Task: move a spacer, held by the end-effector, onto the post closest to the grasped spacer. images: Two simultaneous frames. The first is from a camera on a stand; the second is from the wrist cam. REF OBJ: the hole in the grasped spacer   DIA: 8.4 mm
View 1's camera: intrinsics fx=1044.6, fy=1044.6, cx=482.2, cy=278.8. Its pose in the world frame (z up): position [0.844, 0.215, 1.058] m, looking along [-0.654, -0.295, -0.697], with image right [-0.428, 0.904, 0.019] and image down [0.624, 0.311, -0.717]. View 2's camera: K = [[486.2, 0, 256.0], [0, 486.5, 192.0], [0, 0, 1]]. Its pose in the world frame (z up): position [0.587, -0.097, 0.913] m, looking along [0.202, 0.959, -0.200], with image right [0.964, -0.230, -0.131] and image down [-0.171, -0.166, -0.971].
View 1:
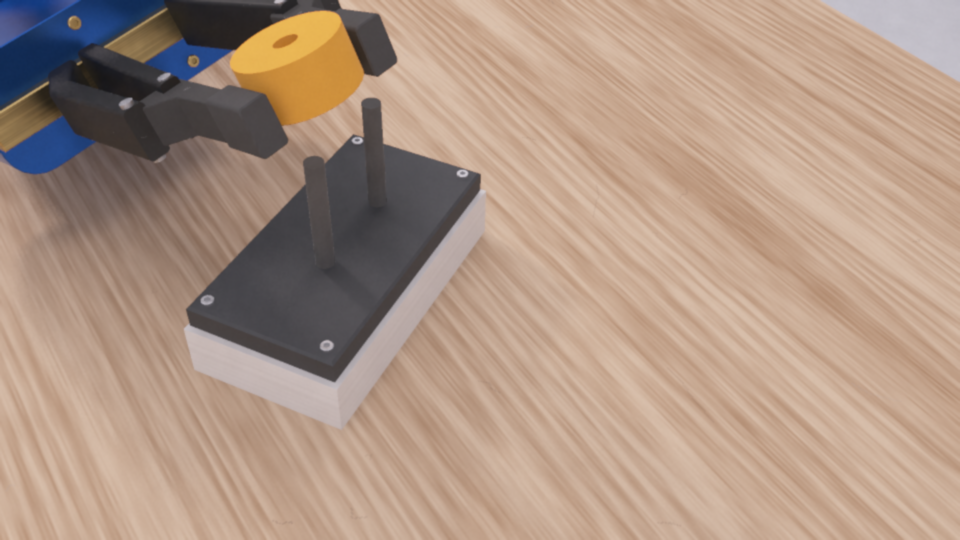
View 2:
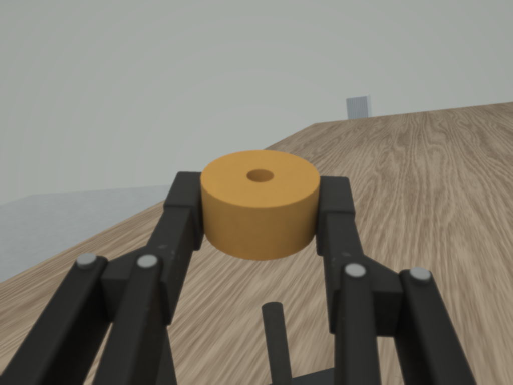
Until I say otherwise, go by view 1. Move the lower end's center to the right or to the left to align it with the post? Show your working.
Lower end at (310, 93), post at (313, 162)
Gap along the axis ≈ 27.4 mm
Pushed straight on, it lands at (318, 163)
Its miss has a component of 4.4 px to the right
Scale that way ≈ 3.05 px/mm
Offset = 4.4 / 3.05 = 1.4 mm
Answer: Left

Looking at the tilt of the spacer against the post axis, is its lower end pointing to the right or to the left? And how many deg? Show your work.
Lower end at (310, 93)
10 mm back along its center line: (297, 66)
If it were straight, that would be at (307, 66)
The difference has a component of 10.1 px to the left
At about 3.3 px/mm, that's 10.1 / 3.3 = 3.1 mm
Its top leans asin(3.1 / 10) = 18° that way, so its lower end points to the right
Answer: 18° right

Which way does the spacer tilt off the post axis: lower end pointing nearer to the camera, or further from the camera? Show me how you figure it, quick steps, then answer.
If it were straight, the spacer would be seen about 56° from end-on
It's seen about 67° from end-on
Its top leans 67 - 56 = 11° further from the camera, so its lower end points nearer to the camera
Answer: Nearer

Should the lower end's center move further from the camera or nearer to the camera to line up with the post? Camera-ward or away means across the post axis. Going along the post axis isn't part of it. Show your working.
View 1: lower end at (310, 93), post at (313, 162)
View 2: lower end at (259, 226), post at (272, 306)
Let g be the gap along the axis, d the offset away from view 1's camera, and s the offset to the right in view 1
s ≈ 1.4 mm
In view 1 it looks 21.2 mm out along the axis: 0.79 g + 0.61 d = 21.2
In view 2 it looks 25.6 mm out along the axis: 0.91 g - 0.31 d + 0.28 s = 25.6
Solving: g = 27.4 mm, d = -0.8 mm
Answer: Further
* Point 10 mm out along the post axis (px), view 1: (310, 137)
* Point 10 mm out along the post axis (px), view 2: (268, 278)
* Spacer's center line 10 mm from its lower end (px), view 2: (260, 199)
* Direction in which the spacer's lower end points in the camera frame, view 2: [0.00, 0.86, 0.51]
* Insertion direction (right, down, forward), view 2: [0.13, 0.97, 0.20]
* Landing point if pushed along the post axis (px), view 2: (270, 304)

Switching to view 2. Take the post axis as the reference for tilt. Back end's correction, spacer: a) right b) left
b

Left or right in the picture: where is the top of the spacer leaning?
Right
